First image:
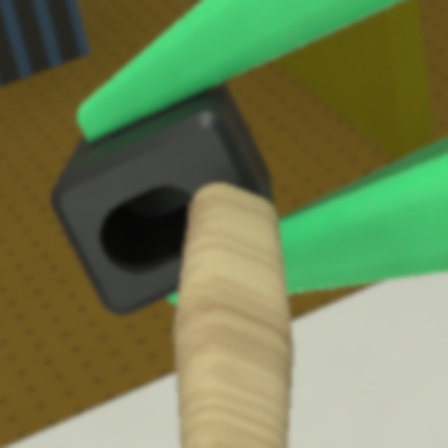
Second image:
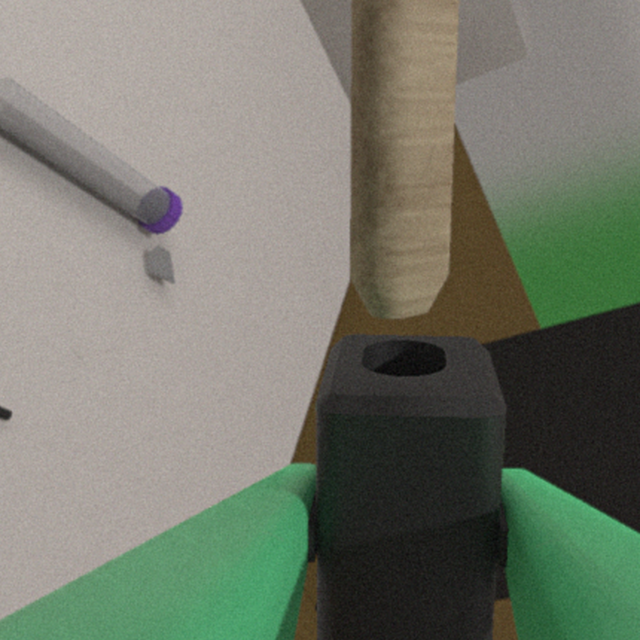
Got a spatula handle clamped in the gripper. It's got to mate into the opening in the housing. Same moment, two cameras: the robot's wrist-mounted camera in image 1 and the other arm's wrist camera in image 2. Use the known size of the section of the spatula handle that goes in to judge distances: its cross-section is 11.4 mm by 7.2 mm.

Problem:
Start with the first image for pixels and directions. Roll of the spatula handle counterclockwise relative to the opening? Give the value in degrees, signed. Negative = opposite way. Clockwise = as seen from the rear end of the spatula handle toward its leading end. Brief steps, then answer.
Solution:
Across its leading end, its midline runs from (209, 201) to (259, 221)
Matched to the opening, that would run from (210, 222) to (258, 199)
So it's rolled about 48° clockwise
Answer: -48

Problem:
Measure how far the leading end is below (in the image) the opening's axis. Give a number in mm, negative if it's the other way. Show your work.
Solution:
Leading end at (234, 211), opening at (151, 229)
Gap along the axis ≈ 8.9 mm
Pushed straight in, it lands at (234, 196)
Its miss has a component of 33.6 px up in the image
Scale that way ≈ 7.35 px/mm
Offset = 33.6 / 7.35 = 4.6 mm
Answer: -4.6

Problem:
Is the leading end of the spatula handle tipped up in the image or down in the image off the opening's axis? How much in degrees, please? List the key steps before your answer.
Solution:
Leading end at (234, 211)
50 mm back along its center line: (234, 324)
If it were straight, that would be at (234, 324)
The difference has a component of 0.0 px down in the image
At about 10.04 px/mm, that's 0.0 / 10.04 = 0.0 mm
Its rear end leans asin(0.0 / 50) = 0° that way
Answer: 0°
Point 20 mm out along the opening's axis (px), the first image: (143, 267)
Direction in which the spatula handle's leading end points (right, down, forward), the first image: [0.01, -0.20, 0.98]
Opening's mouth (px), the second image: (404, 357)
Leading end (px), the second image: (399, 311)
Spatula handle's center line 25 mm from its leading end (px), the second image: (404, 65)
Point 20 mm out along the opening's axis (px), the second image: (408, 193)
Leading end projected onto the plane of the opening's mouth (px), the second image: (397, 390)

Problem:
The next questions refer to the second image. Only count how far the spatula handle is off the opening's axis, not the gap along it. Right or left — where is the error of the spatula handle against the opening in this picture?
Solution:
Left
